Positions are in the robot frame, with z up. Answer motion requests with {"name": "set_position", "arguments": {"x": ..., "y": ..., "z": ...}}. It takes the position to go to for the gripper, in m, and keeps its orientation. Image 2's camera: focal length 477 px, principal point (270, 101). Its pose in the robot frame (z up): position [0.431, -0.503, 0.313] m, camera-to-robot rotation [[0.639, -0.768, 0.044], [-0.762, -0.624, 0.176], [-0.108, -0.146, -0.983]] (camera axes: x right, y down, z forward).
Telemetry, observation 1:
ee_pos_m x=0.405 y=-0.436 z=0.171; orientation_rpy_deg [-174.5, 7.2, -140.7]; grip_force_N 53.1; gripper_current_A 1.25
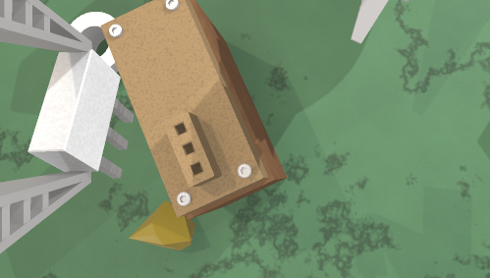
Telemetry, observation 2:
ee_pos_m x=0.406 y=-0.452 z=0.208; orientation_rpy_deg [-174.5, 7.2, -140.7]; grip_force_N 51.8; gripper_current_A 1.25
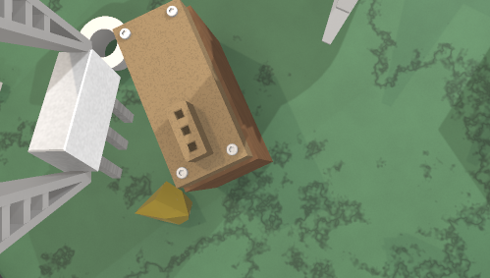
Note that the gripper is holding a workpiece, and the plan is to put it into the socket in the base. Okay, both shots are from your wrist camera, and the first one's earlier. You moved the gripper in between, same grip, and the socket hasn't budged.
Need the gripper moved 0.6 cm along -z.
{"name": "set_position", "arguments": {"x": 0.406, "y": -0.452, "z": 0.202}}
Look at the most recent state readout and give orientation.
[-174.5, 7.2, -140.7]
